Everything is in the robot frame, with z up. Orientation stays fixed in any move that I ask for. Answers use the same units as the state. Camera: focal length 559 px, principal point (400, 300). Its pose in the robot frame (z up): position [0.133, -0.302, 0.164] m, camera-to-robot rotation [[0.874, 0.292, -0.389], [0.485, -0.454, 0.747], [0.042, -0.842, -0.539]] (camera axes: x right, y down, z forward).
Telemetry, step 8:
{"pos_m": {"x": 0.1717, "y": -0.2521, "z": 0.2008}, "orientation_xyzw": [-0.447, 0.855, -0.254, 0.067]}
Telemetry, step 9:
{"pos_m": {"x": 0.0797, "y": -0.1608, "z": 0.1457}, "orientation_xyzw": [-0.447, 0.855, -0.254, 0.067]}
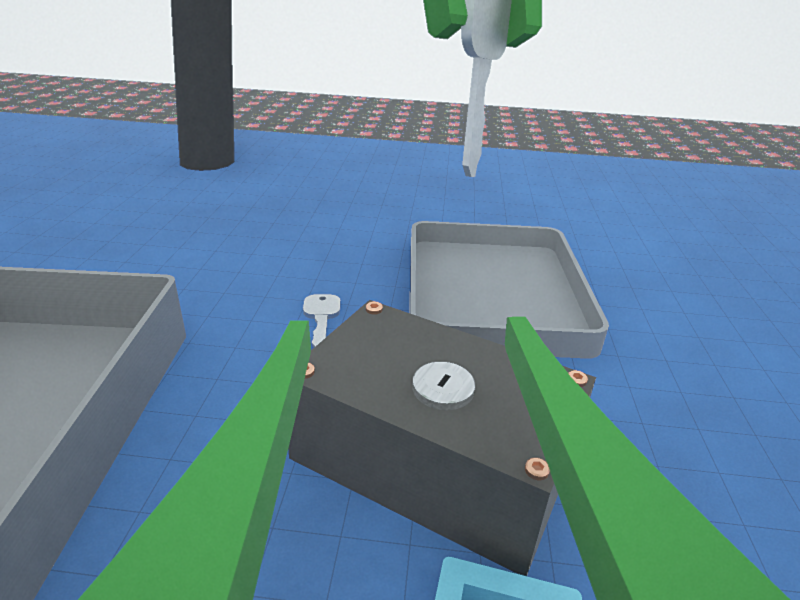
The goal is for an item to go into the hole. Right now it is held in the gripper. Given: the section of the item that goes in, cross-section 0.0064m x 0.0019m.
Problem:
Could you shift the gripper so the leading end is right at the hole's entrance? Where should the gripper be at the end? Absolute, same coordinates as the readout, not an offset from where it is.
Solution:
{"x": 0.0797, "y": -0.1636, "z": 0.0768}
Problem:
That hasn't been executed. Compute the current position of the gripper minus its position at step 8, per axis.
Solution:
{"x": -0.0920, "y": 0.0913, "z": -0.0551}
